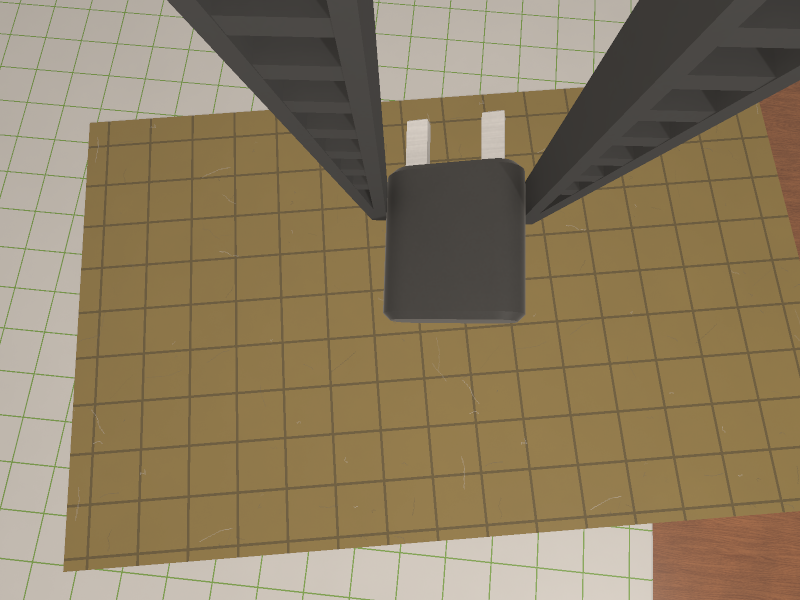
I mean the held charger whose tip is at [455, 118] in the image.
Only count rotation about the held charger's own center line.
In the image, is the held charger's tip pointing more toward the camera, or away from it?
away
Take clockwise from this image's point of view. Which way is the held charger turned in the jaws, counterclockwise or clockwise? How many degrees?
counterclockwise, 15°
